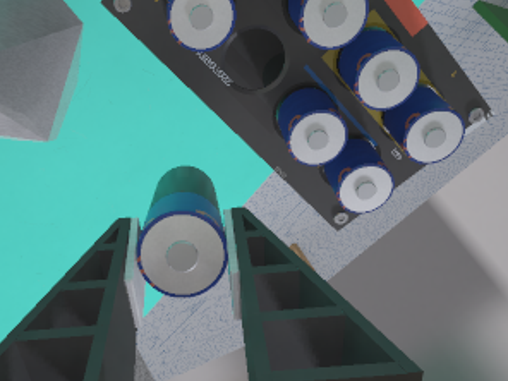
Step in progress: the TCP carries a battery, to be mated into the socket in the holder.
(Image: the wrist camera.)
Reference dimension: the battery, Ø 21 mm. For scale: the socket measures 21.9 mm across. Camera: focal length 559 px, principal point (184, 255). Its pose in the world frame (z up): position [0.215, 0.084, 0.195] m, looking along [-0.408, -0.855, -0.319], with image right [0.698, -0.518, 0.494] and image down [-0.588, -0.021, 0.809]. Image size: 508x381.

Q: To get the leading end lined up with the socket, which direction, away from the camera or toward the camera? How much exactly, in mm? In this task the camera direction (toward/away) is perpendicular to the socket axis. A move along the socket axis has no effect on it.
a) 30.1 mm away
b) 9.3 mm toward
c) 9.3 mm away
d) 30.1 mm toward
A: d
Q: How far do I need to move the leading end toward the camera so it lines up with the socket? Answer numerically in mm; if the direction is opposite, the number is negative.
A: 30.1
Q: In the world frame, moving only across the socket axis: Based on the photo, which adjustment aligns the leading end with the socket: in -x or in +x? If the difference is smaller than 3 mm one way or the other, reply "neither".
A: +x
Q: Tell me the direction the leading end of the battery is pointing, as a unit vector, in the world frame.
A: [-0.21, -0.82, -0.54]
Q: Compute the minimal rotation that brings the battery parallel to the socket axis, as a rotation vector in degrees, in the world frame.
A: [14, -9, 8]
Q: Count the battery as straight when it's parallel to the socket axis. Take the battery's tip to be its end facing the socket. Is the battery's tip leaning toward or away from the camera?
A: It's leaning away from the camera.
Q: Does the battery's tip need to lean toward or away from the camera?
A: It needs to lean toward the camera.
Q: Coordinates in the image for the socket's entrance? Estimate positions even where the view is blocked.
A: (255, 61)
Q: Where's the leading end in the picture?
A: (185, 195)
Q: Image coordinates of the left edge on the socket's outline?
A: (225, 67)
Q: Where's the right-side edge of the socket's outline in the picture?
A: (285, 54)
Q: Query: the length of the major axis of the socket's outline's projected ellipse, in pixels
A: 64 px
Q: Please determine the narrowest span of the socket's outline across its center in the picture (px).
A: 59 px
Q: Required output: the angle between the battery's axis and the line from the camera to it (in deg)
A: 11.1°
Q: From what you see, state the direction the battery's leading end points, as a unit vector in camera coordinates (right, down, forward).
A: [0.01, -0.30, 0.96]
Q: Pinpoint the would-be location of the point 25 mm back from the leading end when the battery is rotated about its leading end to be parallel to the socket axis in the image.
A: (186, 235)
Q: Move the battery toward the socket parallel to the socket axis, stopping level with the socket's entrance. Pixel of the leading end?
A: (184, 152)
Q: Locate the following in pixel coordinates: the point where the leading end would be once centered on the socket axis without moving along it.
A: (267, 94)
